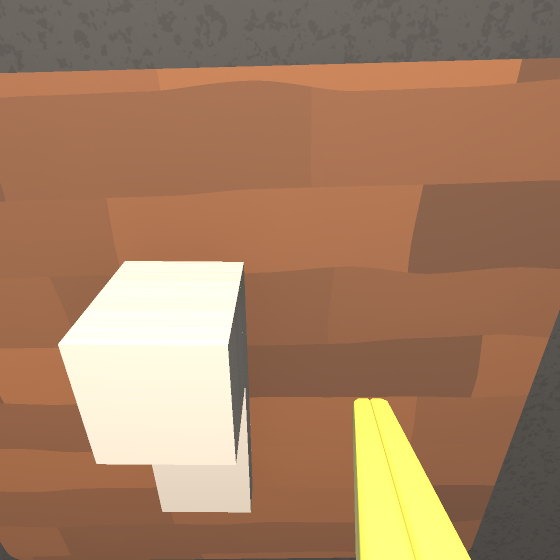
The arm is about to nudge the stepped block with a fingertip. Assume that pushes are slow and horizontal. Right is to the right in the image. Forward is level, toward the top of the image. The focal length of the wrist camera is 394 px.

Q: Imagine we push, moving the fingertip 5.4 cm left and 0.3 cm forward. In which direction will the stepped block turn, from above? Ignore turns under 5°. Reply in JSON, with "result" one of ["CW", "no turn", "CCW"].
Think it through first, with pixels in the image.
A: The push goes from (369, 404) to (216, 397).
In the image, it goes mostly left.
The center of mass is at (186, 390). Projected to the push's height, it's at (185, 395).
The push's line passes through the center of mass.
Pushing left, through the center of mass, slides it with almost no turn.
Answer: {"result": "no turn"}
